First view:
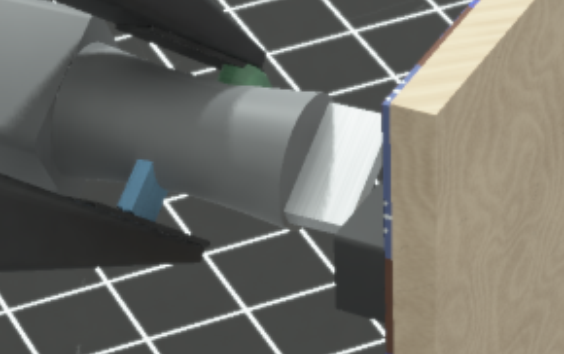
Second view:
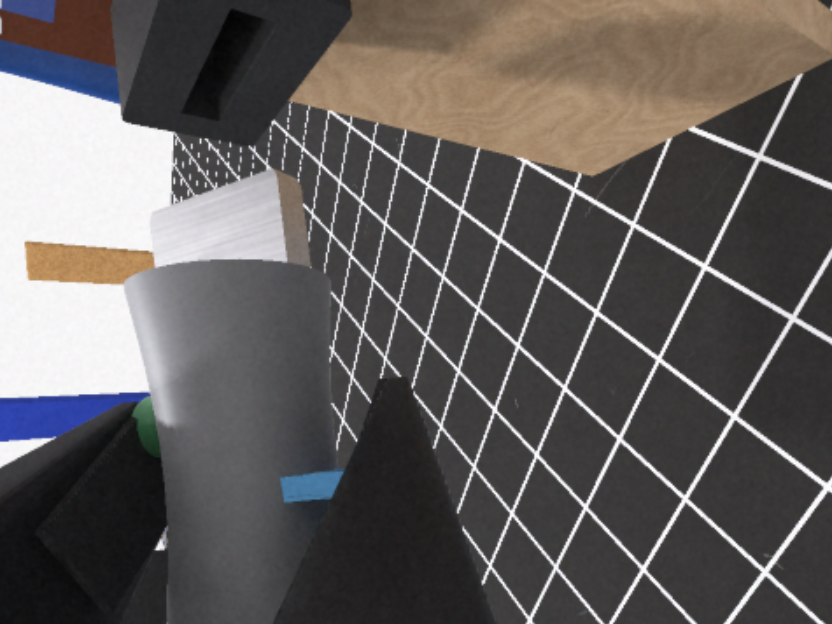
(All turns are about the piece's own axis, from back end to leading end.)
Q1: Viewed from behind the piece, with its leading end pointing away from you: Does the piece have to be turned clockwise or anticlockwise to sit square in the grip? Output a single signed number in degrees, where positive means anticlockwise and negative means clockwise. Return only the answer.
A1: -19

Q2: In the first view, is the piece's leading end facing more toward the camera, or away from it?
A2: toward

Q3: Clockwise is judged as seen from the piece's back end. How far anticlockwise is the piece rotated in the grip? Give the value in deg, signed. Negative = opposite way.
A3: 19
